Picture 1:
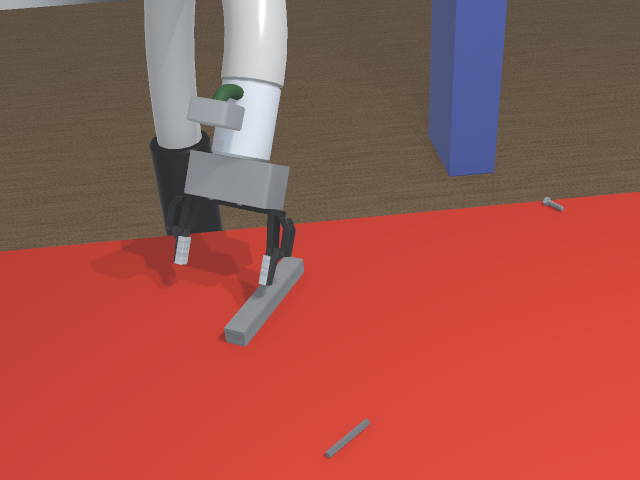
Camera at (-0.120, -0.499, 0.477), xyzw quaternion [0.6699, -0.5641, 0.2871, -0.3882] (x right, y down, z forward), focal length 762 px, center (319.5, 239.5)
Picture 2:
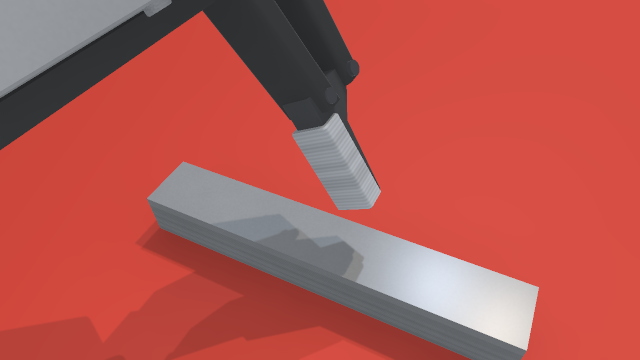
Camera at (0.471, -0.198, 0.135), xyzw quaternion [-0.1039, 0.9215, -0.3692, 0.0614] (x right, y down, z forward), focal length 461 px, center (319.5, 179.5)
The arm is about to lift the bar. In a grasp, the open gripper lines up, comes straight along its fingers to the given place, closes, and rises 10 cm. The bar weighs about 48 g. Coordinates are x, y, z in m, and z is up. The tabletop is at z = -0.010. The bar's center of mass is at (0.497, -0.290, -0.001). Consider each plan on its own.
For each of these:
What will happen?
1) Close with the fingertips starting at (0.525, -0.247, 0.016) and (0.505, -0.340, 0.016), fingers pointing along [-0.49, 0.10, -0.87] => The fingers miss it, and close on air.
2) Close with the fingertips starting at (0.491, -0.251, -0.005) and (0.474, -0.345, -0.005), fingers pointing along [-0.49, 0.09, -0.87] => It's held firmly, and lifts cleanly.
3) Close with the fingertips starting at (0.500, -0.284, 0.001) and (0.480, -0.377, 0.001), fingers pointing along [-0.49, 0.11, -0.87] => A finger hits the bar on the way in.
